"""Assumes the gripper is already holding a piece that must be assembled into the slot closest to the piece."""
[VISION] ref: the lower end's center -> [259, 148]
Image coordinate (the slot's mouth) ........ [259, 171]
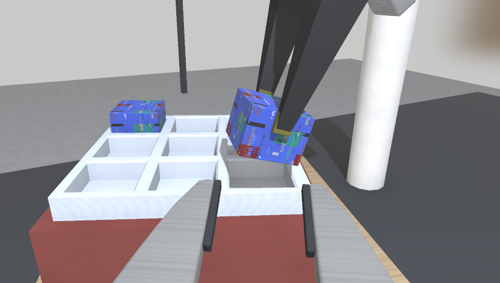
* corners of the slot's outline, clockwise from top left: [228, 159], [284, 158], [295, 186], [229, 187]
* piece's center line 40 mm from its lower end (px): [272, 108]
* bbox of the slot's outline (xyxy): [228, 158, 295, 187]
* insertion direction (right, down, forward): [-0.02, 0.93, 0.38]
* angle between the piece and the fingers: 2°
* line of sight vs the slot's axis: 63°
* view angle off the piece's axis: 71°
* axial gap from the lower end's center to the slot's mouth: 25 mm
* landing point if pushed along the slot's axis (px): [259, 171]

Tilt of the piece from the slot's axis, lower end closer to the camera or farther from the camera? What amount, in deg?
closer, 3°

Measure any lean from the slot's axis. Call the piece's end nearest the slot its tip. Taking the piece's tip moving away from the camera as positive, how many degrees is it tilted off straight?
-3°

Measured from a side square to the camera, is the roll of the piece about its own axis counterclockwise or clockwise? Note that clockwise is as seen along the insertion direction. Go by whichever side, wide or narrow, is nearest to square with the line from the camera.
counterclockwise

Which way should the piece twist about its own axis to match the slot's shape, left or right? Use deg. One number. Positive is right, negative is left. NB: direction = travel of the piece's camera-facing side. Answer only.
-10

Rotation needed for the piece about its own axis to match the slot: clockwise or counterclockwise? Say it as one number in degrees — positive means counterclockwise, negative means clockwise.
-10

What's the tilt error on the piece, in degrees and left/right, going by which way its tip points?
15° left

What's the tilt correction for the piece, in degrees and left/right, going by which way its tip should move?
15° right

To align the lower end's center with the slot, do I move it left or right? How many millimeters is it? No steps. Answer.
0 mm
